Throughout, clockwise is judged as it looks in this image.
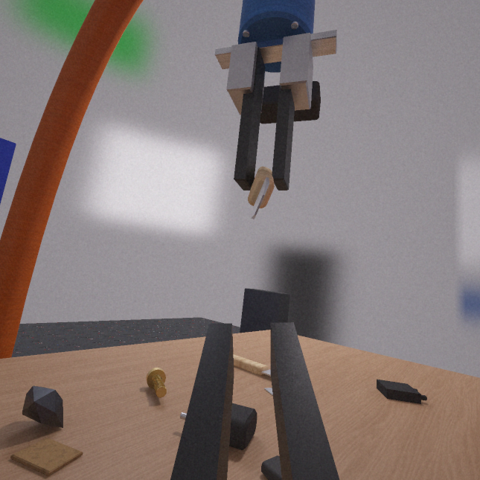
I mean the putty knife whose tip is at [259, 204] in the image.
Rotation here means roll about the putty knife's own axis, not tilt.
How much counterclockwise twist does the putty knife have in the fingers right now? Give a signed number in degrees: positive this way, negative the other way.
-25
